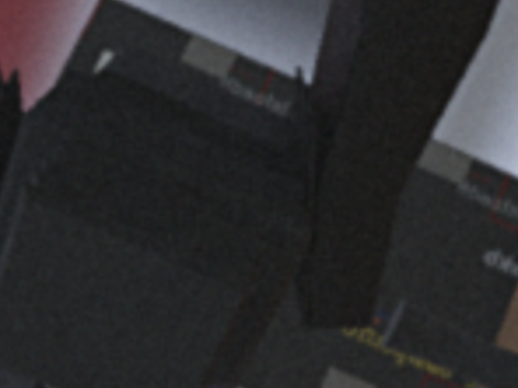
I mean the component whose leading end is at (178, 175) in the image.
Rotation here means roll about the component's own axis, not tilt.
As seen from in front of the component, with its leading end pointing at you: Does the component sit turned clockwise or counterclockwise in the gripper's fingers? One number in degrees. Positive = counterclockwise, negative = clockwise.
23
